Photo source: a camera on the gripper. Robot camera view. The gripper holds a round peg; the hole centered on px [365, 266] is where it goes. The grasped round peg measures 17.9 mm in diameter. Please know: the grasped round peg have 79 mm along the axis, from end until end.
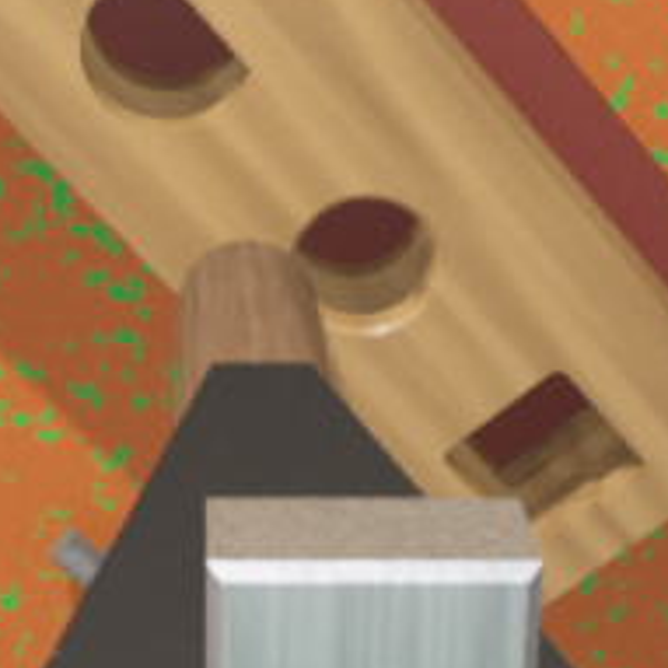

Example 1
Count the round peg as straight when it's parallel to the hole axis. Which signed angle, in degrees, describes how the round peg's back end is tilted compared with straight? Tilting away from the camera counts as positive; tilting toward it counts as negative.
-6.3°
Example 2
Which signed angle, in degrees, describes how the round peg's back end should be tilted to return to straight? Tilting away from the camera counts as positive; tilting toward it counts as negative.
+6.3°
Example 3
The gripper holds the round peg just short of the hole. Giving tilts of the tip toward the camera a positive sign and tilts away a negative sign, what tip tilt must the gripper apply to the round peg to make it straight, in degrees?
+6.3°
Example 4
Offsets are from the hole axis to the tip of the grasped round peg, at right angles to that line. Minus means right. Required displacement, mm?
-15.8 mm
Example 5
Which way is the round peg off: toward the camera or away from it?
Away from the camera, 2.4 mm.
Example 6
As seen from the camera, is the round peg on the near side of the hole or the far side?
far
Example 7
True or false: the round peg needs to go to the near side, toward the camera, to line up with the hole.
True
